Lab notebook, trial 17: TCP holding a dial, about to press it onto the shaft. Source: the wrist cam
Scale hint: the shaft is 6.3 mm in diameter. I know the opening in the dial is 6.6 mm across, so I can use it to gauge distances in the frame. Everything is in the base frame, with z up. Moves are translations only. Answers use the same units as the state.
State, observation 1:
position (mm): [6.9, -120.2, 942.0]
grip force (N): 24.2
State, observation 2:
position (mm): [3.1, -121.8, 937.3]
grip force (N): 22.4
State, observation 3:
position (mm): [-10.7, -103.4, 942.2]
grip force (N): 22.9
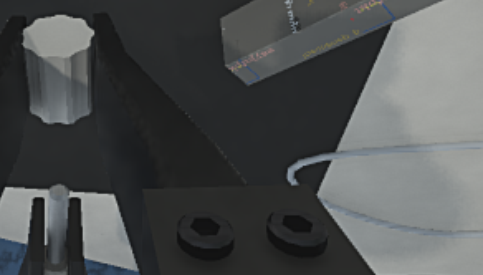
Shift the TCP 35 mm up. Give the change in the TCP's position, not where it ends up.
[0.0, 0.0, 35.0]
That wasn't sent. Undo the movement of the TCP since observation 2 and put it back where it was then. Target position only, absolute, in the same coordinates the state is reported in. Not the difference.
[3.1, -121.8, 937.3]
